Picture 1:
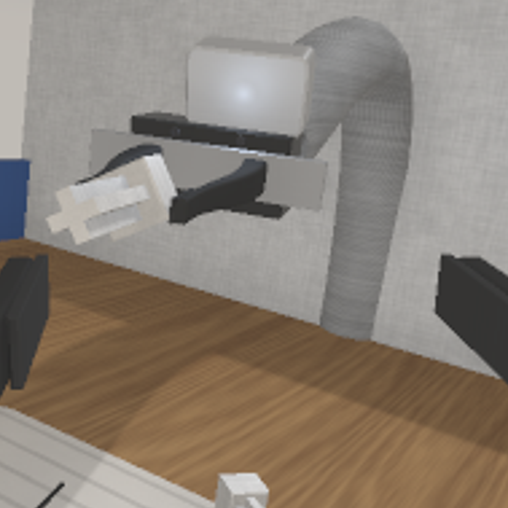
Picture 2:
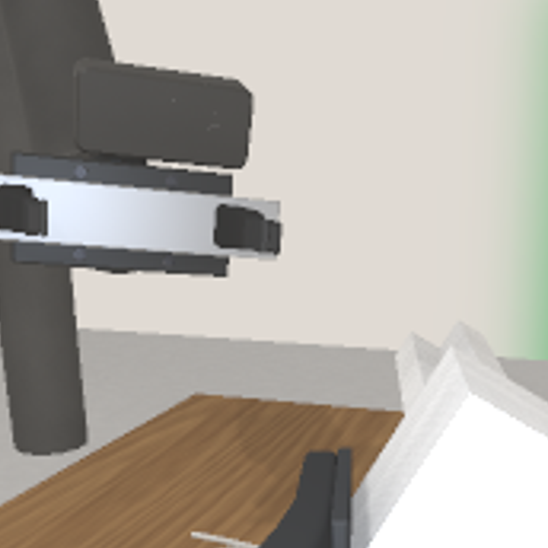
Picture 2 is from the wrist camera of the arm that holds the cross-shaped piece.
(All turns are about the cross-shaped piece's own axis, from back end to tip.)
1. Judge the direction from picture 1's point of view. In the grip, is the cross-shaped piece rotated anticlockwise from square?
Yes
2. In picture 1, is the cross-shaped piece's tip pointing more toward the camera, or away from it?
Toward
